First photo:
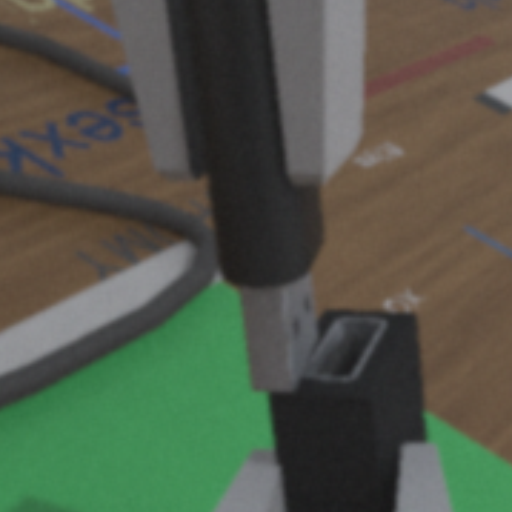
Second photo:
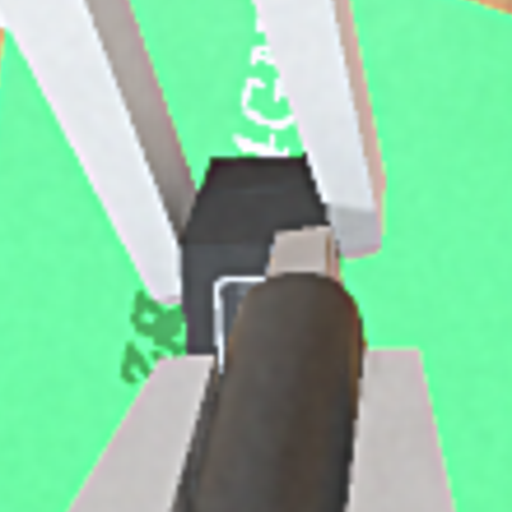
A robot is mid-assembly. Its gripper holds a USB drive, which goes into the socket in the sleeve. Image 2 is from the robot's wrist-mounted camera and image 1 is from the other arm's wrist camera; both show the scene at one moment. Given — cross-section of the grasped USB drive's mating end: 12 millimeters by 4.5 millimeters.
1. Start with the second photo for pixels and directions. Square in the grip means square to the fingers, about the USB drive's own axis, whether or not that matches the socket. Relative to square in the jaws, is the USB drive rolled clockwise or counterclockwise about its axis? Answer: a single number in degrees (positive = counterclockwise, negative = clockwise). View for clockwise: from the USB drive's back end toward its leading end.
7
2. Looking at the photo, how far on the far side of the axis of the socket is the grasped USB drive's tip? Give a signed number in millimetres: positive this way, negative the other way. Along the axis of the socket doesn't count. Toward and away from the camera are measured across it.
-5.7
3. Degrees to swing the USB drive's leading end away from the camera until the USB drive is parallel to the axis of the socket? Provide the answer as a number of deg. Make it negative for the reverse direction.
1
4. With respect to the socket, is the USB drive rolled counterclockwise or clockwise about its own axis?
counterclockwise
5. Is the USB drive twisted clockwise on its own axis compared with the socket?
no
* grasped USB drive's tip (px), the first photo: (286, 364)
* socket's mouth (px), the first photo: (345, 347)
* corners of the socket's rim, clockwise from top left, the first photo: (340, 320), (384, 322), (350, 378), (304, 375)
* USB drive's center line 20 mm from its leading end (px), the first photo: (265, 185)
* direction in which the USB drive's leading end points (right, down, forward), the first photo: [0.06, 0.94, 0.34]
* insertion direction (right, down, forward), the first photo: [0.07, 0.93, 0.36]
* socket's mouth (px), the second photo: (256, 355)
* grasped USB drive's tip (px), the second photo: (317, 298)
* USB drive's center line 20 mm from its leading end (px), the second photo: (298, 411)
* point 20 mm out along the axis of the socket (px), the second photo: (230, 470)
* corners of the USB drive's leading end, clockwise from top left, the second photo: (275, 232), (332, 223), (358, 363), (302, 372)
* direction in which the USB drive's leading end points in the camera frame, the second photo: [-0.05, -0.25, 0.97]
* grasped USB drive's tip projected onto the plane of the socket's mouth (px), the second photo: (317, 297)
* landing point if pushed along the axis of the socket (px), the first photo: (286, 366)
